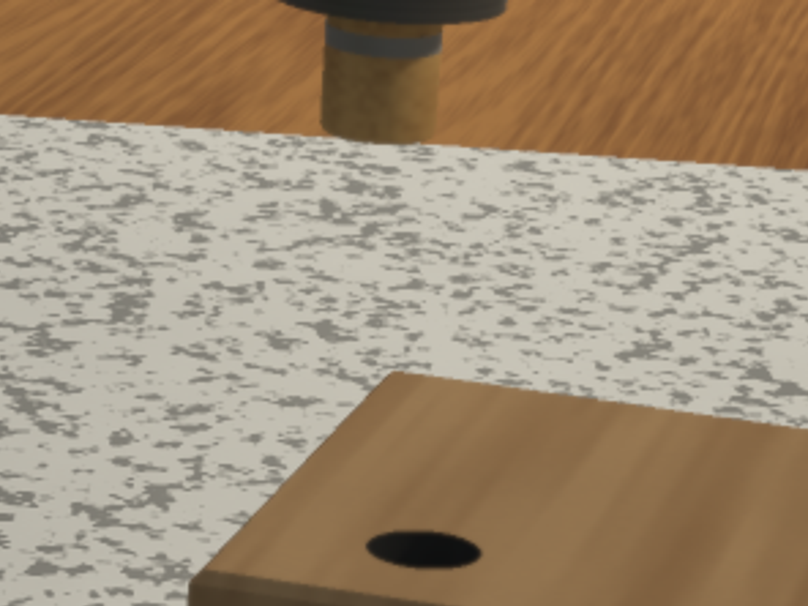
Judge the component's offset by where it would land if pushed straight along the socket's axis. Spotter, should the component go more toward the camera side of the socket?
Yes
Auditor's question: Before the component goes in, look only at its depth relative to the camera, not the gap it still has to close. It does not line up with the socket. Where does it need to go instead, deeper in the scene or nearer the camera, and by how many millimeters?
Nearer the camera, 3.0 mm
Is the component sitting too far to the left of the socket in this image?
Yes
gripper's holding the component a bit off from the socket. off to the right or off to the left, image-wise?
to the left
